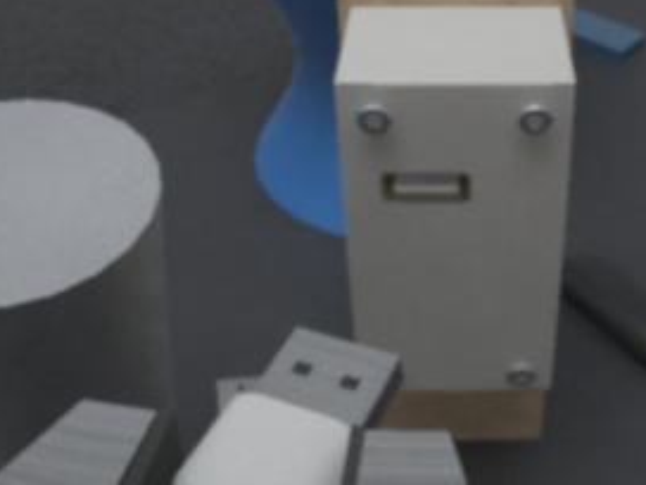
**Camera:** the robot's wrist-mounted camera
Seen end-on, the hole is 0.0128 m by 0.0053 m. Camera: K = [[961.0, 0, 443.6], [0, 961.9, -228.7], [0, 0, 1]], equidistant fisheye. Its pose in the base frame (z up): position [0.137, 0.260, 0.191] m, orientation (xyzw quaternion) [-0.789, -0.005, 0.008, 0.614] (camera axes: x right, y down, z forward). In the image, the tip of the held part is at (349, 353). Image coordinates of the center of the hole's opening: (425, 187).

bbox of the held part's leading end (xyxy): [297, 325, 402, 381]
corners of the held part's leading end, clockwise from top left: (297, 325), (401, 354), (402, 381), (300, 352)
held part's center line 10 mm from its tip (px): (309, 417)
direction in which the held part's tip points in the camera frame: [0.33, -0.21, 0.92]
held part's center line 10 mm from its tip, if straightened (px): (340, 424)
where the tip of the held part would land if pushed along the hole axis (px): (380, 123)
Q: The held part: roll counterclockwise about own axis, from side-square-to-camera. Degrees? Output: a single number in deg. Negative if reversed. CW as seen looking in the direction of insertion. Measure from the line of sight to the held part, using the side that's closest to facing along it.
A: 23
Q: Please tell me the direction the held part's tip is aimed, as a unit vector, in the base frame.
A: [0.31, 0.95, -0.02]
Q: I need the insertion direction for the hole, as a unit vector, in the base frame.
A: [0.00, 1.00, 0.00]
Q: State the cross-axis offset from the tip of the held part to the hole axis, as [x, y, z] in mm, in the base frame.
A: [6.4, 0.0, -12.1]
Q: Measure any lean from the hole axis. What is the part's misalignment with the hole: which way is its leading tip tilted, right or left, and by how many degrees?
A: Right, 18 degrees
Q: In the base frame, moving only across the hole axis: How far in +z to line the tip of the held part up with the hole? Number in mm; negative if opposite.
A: -12.1
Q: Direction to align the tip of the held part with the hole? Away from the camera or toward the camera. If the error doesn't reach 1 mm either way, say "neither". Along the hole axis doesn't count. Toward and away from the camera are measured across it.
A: away
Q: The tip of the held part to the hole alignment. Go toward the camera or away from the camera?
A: away
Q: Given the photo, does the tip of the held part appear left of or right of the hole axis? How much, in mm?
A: 7.6 mm left
